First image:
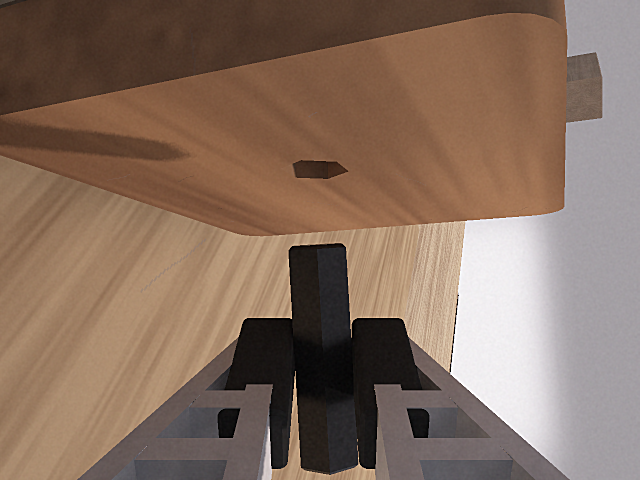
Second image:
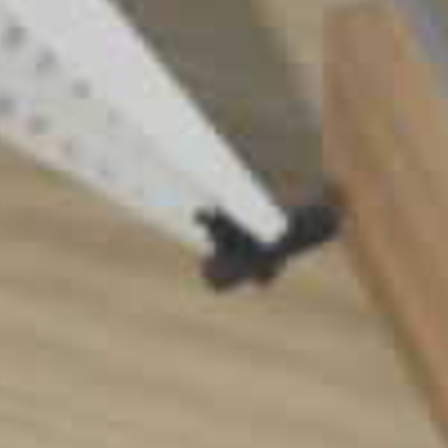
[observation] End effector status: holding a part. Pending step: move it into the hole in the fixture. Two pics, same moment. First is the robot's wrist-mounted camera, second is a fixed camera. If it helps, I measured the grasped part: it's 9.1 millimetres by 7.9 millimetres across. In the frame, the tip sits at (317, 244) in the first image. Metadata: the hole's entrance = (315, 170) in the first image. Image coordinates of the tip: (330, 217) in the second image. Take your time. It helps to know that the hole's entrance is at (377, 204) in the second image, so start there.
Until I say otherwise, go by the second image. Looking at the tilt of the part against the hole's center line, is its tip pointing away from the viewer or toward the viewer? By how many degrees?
6° away

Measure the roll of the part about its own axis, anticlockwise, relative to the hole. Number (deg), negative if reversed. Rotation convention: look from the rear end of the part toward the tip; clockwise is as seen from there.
-22

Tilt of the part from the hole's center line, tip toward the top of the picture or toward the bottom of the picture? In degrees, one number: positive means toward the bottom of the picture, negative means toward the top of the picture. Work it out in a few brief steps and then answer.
Tip at (330, 217)
30 mm back along its center line: (210, 276)
If it were straight, that would be at (198, 256)
The difference has a component of 22.7 px toward the bottom of the picture
At about 4.75 px/mm, that's 22.7 / 4.75 = 4.8 mm
Its rear end leans asin(4.8 / 30) = 9° that way, so its tip points toward the top of the picture
Final answer: -9

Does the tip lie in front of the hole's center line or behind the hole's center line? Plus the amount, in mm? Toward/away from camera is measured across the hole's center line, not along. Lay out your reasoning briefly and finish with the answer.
The second image: tip at (330, 217), hole at (377, 204)
The first image: tip at (317, 244), hole at (315, 170)
Let g be the gap along the axis, d the offset away from the second image's camera, and s the offset downward in the second image
s ≈ -0.1 mm
In the second image it looks 10.4 mm out along the axis: 0.97 g + 0.26 d = 10.4
In the first image it looks 0.3 mm across the axis (right is positive): -0.97 d - 0.25 s = 0.3
Solving: g = 10.8 mm, d = -0.3 mm
Final answer: 0.3 mm in front
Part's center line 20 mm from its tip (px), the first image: (325, 387)
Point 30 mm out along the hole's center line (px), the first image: (314, 386)
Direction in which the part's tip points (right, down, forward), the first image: [-0.06, -1.00, 0.00]
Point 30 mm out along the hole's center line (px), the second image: (246, 242)
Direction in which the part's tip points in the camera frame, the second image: [0.86, -0.38, 0.33]
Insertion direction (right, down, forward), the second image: [0.94, -0.25, 0.22]
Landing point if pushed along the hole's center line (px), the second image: (377, 204)
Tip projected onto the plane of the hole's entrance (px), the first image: (317, 170)
